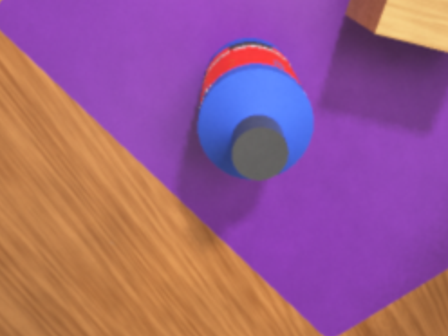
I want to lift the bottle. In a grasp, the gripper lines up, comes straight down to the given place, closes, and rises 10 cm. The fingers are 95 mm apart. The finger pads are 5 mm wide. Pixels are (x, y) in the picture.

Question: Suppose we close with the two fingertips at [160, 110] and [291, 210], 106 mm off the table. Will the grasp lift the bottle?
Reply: No.
